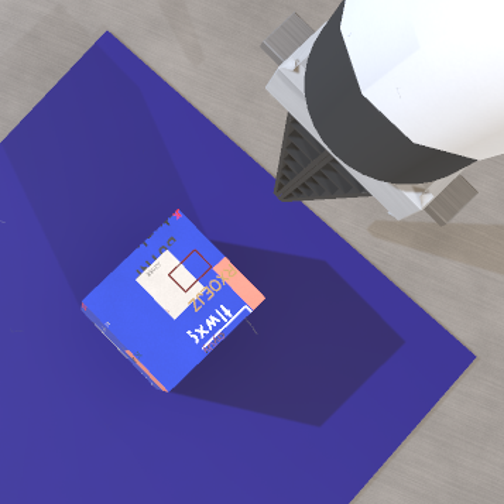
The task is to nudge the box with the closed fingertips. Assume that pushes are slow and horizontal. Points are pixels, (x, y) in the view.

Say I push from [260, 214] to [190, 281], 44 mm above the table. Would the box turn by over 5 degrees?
No.
